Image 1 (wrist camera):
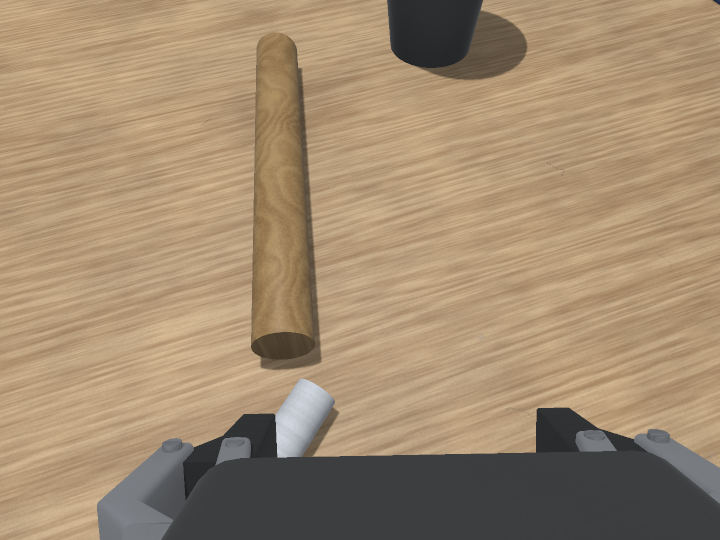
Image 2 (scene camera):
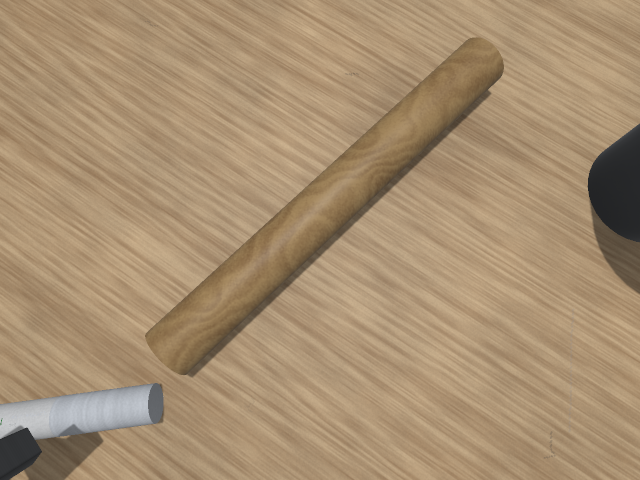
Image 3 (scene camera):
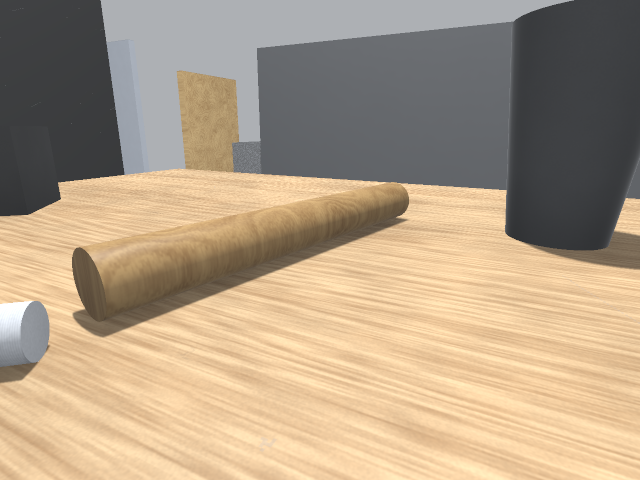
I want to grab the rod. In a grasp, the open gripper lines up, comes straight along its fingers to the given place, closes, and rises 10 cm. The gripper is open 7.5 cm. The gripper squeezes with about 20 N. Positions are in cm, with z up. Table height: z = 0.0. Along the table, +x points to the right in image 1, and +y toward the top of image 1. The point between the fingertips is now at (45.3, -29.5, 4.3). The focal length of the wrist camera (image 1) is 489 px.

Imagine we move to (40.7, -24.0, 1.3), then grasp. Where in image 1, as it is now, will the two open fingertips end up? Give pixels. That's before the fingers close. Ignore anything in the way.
(189, 321) and (374, 316)

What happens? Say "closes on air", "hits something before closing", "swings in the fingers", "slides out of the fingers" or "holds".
holds

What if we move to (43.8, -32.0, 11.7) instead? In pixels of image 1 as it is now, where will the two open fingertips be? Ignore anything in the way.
(58, 486) and (612, 476)

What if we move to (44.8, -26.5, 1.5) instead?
(281, 376) and (484, 372)
